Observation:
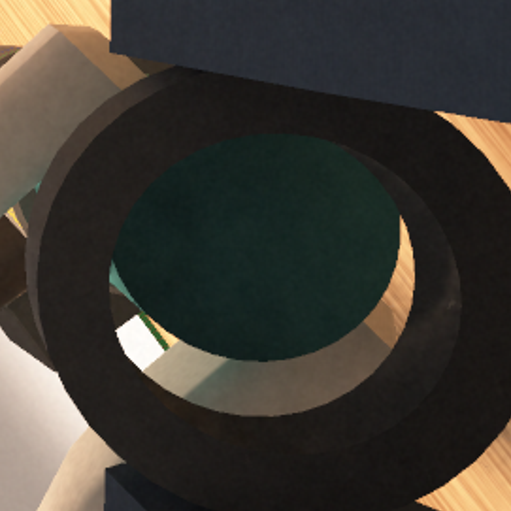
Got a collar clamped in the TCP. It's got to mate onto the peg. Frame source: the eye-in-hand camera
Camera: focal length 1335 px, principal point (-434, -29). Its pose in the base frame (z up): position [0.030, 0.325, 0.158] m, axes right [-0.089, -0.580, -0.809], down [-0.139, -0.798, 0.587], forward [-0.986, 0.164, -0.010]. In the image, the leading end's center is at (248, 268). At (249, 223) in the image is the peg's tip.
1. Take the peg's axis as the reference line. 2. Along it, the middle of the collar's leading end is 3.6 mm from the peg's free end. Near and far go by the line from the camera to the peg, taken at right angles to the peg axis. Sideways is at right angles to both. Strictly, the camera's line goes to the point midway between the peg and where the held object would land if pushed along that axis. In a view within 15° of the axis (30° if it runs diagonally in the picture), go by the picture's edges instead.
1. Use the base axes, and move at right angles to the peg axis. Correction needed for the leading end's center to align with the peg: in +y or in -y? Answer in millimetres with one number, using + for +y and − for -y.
1.2

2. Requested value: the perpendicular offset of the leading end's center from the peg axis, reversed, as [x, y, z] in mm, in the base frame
[0.3, 1.2, -2.2]

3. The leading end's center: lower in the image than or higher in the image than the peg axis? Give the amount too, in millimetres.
2.5 mm lower

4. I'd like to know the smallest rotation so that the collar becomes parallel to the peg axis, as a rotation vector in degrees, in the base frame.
[0, 3, 2]

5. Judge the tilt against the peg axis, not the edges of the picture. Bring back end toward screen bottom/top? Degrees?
Toward screen top, 4°

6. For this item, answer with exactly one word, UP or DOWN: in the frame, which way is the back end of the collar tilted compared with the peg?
DOWN

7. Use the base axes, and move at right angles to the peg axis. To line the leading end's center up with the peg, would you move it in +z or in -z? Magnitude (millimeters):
2.2 mm -z

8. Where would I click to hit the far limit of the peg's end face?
(385, 290)

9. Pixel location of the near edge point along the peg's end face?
(119, 158)

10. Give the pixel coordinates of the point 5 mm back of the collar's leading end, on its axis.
(272, 287)

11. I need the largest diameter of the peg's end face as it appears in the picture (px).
298

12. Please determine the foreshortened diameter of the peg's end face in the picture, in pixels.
271

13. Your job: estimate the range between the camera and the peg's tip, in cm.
9.7 cm

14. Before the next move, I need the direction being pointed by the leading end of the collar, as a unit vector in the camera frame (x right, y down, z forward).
[0.22, -0.01, 0.97]

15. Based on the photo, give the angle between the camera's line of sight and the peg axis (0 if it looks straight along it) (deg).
17

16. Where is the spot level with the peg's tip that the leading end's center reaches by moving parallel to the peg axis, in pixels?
(232, 258)

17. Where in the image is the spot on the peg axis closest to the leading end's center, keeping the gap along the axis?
(267, 230)

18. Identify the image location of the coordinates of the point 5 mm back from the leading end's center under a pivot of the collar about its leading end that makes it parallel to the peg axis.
(274, 282)

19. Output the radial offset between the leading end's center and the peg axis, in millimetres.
2.5
